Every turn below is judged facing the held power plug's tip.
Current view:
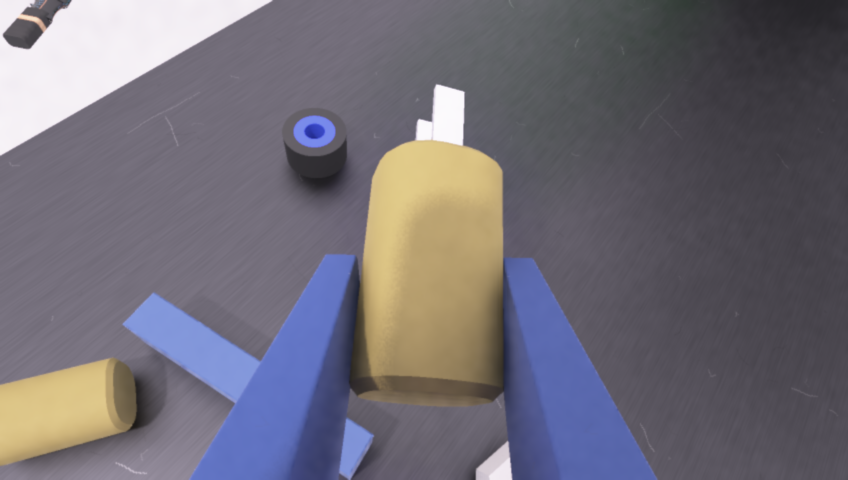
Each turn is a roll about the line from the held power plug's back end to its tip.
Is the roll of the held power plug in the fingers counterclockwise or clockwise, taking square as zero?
counterclockwise
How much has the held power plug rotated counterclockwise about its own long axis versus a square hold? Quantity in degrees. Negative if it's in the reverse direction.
+18.0
